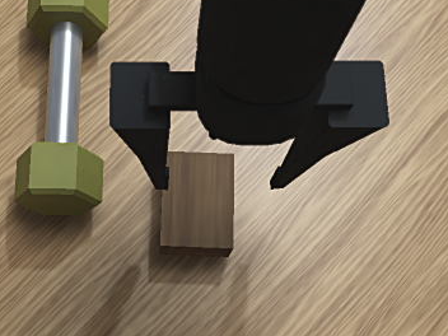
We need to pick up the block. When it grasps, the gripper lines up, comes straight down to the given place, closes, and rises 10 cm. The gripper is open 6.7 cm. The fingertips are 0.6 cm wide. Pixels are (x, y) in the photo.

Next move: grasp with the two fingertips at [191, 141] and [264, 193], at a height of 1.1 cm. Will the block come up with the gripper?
No
